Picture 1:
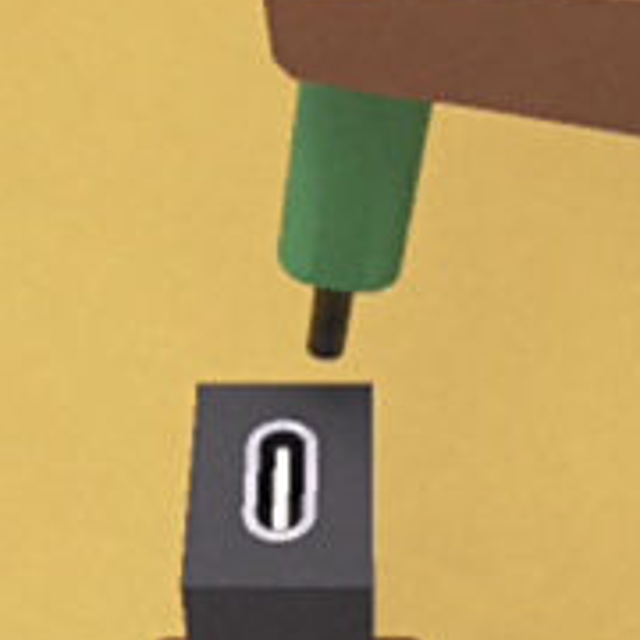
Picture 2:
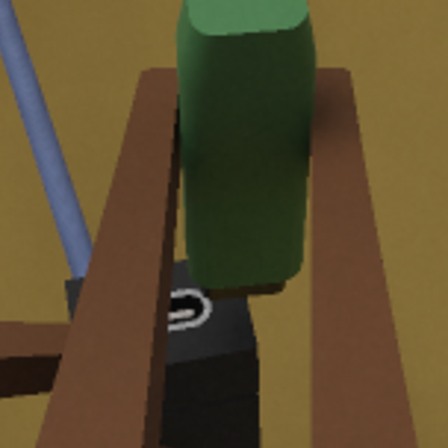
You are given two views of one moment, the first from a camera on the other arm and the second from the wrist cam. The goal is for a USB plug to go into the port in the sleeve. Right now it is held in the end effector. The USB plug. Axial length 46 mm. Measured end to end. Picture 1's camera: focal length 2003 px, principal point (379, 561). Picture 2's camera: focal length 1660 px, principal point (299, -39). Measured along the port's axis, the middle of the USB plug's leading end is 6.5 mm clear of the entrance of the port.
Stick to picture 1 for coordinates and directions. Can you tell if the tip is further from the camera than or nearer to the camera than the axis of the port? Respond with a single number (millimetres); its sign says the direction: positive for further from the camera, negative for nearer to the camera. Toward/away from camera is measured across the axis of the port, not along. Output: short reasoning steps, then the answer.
Picture 1: tip at (329, 319), port at (280, 479)
Picture 2: tip at (243, 286), port at (159, 313)
Let g be the gap along the axis, d the offset away from picture 1's camera, and s the offset to the right in picture 1
s ≈ 3.5 mm
In picture 1 it looks 10.1 mm out along the axis: 0.68 g + 0.74 d - 0.01 s = 10.1
In picture 2 it looks 8.2 mm across the axis (right is positive): 0.99 d + 0.13 s = 8.2
Solving: g = 6.4 mm, d = 7.8 mm
=> 7.8

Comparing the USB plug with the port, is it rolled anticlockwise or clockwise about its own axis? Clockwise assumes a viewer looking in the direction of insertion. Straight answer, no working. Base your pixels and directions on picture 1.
Clockwise

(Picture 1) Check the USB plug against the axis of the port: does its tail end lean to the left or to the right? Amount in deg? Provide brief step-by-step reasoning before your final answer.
Tip at (329, 319)
10 mm back along its center line: (348, 197)
If it were straight, that would be at (326, 196)
The difference has a component of 22.3 px to the right
At about 16.63 px/mm, that's 22.3 / 16.63 = 1.3 mm
Its tail end leans asin(1.3 / 10) = 7° that way, so its tip points to the left
=> Right, 7 degrees

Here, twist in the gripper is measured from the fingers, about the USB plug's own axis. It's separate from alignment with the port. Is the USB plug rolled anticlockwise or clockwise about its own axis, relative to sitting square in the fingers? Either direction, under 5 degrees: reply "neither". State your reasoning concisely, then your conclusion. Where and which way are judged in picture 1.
Across its tip, its midline runs from (310, 316) to (348, 322)
Square in the fingers, that would run from (310, 314) to (348, 323)
So it's rolled about 8° anticlockwise
=> Anticlockwise

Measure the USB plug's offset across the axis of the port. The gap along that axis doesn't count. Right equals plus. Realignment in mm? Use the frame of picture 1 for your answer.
-3.5 mm
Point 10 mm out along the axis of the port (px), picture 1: (274, 367)
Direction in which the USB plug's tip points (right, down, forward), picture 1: [-0.13, 0.64, 0.76]
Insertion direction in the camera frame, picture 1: [0.00, 0.64, 0.76]
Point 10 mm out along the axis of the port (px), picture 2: (154, 253)
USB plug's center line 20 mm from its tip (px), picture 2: (244, 178)
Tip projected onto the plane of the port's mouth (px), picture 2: (244, 325)
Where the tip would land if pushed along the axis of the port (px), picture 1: (331, 391)

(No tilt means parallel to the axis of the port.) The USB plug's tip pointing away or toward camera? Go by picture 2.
away

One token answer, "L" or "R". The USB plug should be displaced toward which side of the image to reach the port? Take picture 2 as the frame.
L

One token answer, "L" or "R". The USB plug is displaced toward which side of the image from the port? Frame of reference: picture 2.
R
